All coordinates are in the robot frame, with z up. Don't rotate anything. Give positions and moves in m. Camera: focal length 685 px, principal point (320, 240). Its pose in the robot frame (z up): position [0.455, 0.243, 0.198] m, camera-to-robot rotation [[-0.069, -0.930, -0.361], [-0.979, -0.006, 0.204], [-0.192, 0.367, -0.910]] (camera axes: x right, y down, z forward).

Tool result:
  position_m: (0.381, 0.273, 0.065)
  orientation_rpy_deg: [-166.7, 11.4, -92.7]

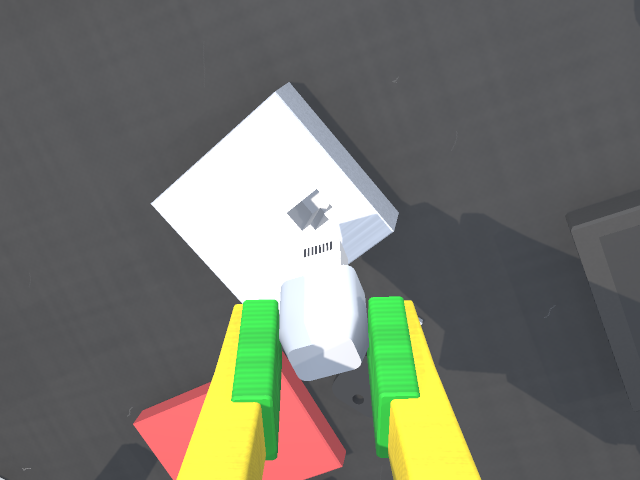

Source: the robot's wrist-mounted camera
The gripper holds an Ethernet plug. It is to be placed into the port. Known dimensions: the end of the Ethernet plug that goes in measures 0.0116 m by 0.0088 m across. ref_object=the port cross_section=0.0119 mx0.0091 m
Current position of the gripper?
(0.381, 0.273, 0.065)
